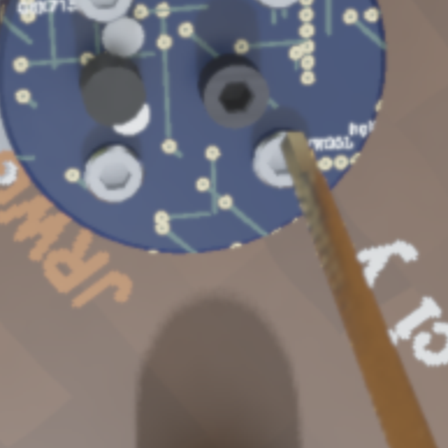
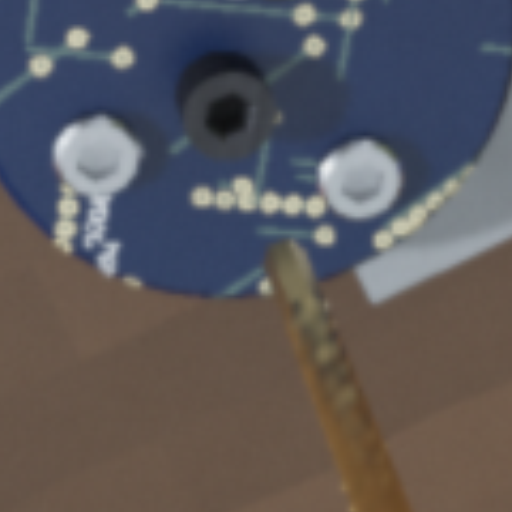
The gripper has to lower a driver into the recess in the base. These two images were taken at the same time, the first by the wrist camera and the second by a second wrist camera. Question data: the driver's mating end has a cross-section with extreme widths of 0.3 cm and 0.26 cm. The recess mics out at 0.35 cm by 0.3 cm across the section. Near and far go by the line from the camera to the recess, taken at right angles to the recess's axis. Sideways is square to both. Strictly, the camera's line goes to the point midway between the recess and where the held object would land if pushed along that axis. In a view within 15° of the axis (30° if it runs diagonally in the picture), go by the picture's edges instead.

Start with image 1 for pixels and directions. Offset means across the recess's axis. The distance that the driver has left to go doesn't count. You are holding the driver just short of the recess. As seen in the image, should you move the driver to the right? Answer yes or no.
No
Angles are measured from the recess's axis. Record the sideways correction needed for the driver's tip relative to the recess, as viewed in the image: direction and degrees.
Left, 4°
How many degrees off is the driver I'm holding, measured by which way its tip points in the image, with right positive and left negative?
4°
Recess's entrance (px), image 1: (236, 97)
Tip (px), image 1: (294, 144)
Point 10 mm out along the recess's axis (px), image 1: (253, 128)
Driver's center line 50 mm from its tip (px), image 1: (403, 423)
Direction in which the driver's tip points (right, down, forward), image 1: [-0.02, -0.32, 0.95]
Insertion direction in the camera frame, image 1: [-0.08, -0.29, 0.95]
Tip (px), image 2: (283, 257)
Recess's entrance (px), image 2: (230, 117)
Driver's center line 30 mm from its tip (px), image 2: (363, 462)
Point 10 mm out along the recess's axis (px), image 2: (251, 172)
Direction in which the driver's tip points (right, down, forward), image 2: [-0.02, -0.32, 0.95]
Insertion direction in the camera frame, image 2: [-0.05, -0.38, 0.93]
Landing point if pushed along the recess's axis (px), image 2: (240, 148)
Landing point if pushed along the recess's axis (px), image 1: (258, 84)
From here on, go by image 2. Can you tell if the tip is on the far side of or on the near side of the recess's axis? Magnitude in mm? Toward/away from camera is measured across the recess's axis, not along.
Far side, 2.7 mm
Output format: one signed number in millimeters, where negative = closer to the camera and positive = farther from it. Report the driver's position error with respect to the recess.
2.7
